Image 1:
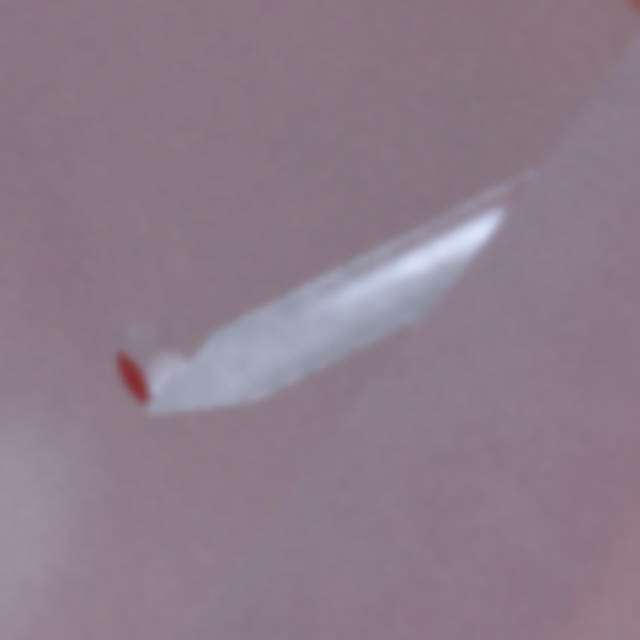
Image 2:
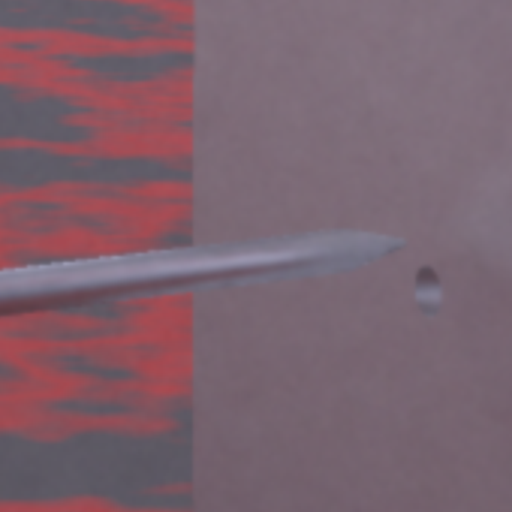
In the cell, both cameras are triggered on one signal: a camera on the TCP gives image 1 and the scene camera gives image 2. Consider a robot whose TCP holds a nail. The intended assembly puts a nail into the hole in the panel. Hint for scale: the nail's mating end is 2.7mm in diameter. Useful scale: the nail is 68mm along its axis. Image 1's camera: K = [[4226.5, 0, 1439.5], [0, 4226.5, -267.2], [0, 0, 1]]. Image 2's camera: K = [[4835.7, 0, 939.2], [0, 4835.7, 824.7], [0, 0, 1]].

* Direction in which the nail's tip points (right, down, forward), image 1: [-0.84, 0.43, 0.34]
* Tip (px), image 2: [405, 242]
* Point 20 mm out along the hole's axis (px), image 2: [143, 319]
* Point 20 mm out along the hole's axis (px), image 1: [561, 143]

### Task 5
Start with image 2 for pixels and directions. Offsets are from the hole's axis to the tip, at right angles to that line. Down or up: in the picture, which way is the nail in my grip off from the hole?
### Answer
up

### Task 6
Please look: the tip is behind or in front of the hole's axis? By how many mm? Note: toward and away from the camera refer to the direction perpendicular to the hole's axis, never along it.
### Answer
1.0 mm in front

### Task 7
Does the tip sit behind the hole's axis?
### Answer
No
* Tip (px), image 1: [151, 408]
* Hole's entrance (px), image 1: [153, 369]
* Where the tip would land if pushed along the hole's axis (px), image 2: [431, 240]
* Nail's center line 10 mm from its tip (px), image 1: [368, 298]

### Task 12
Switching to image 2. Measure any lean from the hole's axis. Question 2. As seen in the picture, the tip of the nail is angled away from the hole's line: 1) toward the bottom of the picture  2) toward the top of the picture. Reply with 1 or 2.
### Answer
2

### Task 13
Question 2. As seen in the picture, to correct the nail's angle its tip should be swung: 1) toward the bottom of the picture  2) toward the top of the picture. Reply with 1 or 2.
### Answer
1

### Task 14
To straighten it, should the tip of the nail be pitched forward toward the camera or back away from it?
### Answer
The tip should be pitched back away from the camera.

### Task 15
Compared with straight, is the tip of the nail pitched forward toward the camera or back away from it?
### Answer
The tip is pitched forward toward the camera.
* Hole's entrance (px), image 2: [428, 291]
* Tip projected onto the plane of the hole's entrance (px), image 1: [114, 429]
